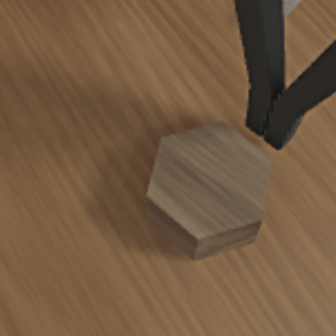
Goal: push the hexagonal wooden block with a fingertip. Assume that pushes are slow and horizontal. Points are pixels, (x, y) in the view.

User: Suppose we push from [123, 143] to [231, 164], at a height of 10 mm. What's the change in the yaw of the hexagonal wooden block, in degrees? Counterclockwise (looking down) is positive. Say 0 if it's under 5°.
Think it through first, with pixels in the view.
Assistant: In the view, it goes mostly right.
The center of mass is at [208, 191].
The push's line passes above the center of mass.
Pushing right, above the center of mass, turns it clockwise.
Answer: -54
